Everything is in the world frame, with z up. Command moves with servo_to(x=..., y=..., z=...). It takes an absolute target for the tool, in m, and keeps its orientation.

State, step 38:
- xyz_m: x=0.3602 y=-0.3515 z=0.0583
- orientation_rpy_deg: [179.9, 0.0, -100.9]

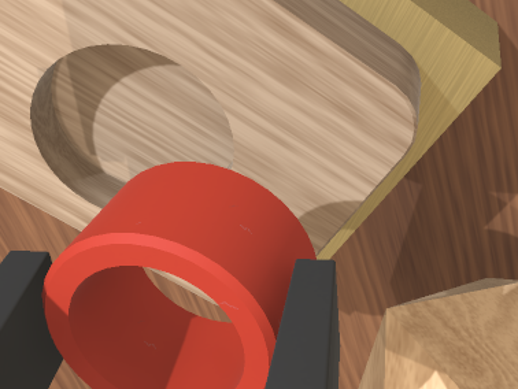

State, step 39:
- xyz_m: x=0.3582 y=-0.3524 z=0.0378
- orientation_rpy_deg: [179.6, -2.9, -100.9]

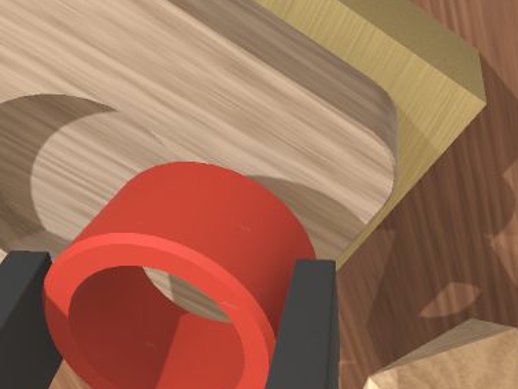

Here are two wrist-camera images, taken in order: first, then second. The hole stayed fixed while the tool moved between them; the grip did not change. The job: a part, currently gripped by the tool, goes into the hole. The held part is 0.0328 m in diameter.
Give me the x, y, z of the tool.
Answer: x=0.3582 y=-0.3524 z=0.0378
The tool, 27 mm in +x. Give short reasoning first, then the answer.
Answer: Now at x=0.3582 y=-0.3524 z=0.0378
Move by x=0.0270 y=0.0000 z=0.0000
x: 0.3582 + 0.0270 = 0.3852
y: -0.3524 + 0.0000 = -0.3524
z: 0.0378 + 0.0000 = 0.0378
Final answer: servo_to(x=0.3852, y=-0.3524, z=0.0378)
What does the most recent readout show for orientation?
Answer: [179.6, -2.9, -100.9]
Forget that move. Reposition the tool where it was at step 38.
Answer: servo_to(x=0.3602, y=-0.3515, z=0.0583)
